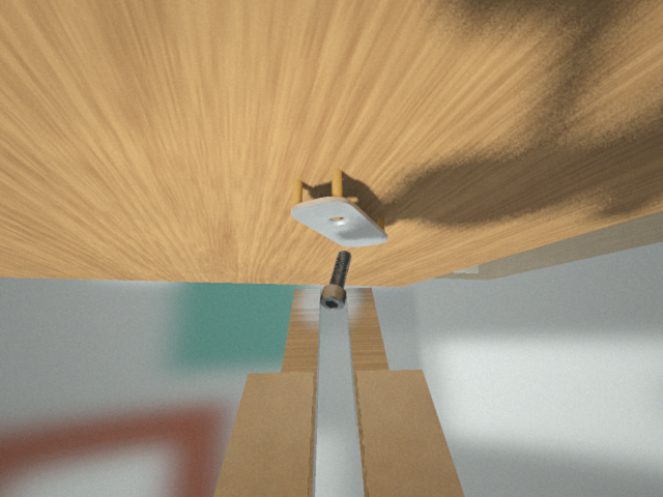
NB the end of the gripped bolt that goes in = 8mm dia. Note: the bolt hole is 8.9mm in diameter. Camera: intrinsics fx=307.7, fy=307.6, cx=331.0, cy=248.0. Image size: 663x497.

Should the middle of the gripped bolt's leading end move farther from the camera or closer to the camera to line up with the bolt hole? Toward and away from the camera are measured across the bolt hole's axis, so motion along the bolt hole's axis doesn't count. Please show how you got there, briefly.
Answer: Tip at [344, 255], bolt hole at [337, 221]
Gap along the axis ≈ 18.2 mm
Pushed straight in, it lands at [343, 224]
Its miss has a component of 2.9 px farther from the camera
Scale that way ≈ 0.62 px/mm
Offset = 2.9 / 0.62 = 4.7 mm
=> Closer
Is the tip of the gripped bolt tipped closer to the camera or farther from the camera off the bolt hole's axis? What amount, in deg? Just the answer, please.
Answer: 28 degrees farther
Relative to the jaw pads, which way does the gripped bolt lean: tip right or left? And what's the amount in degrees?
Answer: 14 degrees right
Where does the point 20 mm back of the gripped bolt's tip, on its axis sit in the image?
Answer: [337, 283]
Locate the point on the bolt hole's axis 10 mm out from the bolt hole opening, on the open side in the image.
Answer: [338, 238]
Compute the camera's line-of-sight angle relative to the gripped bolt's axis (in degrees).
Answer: 49
